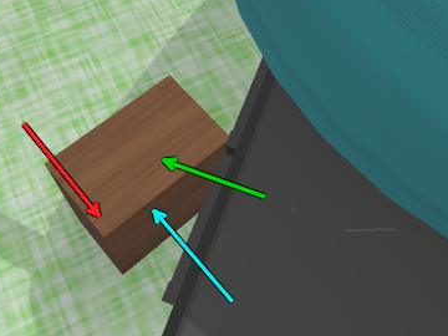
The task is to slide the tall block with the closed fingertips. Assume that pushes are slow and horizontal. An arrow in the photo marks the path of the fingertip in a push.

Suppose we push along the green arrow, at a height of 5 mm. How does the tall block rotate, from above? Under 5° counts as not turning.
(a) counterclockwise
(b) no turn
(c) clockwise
a
